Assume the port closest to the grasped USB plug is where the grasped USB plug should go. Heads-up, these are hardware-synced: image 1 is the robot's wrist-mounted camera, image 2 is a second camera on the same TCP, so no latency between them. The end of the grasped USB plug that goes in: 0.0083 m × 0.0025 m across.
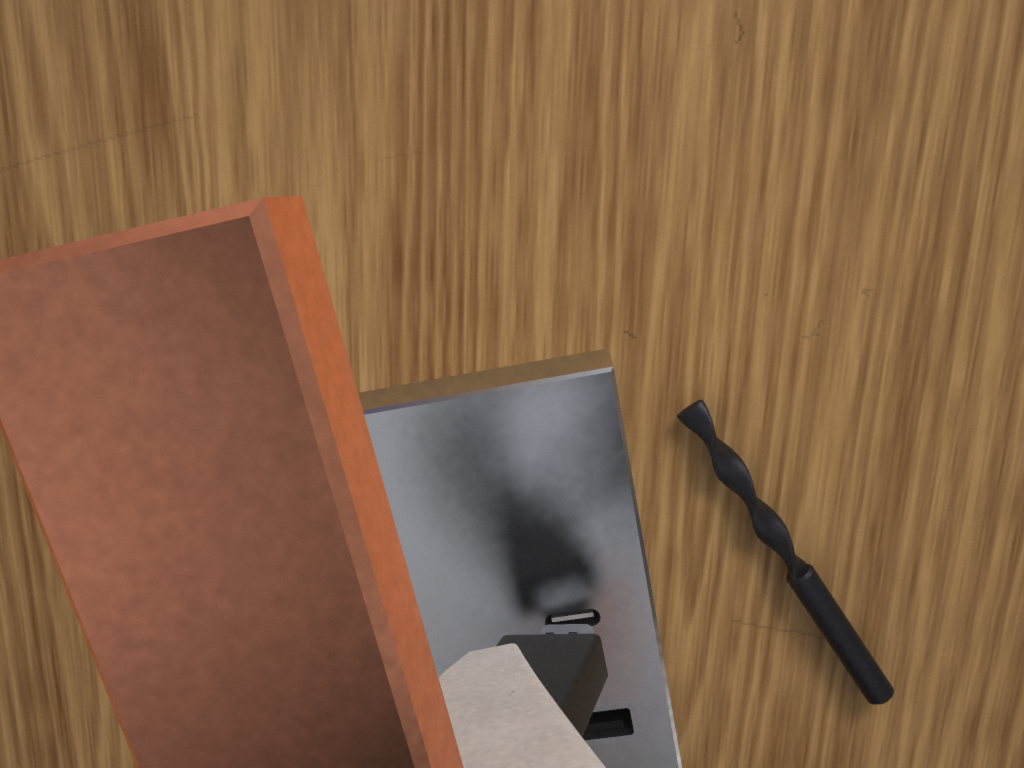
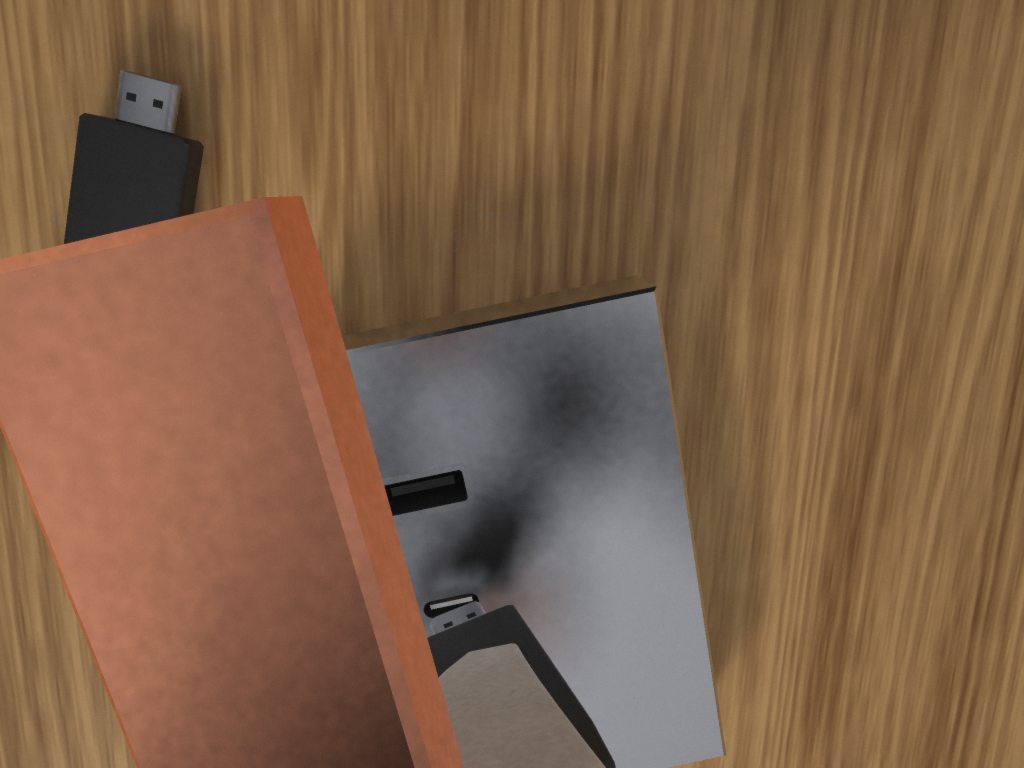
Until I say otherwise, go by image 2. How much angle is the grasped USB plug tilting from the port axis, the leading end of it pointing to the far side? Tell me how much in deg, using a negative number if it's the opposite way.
-1
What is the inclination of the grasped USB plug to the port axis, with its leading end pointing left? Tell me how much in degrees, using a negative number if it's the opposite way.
+16
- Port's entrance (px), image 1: (572, 620)
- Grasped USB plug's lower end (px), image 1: (568, 631)
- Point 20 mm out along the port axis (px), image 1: (573, 700)
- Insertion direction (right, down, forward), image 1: [0.07, -0.23, 0.97]
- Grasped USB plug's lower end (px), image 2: (455, 615)
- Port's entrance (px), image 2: (451, 605)
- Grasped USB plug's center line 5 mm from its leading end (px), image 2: (465, 633)
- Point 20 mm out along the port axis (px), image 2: (450, 685)
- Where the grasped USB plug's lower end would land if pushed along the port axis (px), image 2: (455, 604)
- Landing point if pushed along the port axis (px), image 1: (568, 620)
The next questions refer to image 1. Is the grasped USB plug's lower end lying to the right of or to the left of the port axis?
Left
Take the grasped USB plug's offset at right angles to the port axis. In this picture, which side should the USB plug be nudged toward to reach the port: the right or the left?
It should be nudged toward the right.
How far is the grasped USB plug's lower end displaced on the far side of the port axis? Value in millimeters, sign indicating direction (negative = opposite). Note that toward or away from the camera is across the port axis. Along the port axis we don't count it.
+0.1
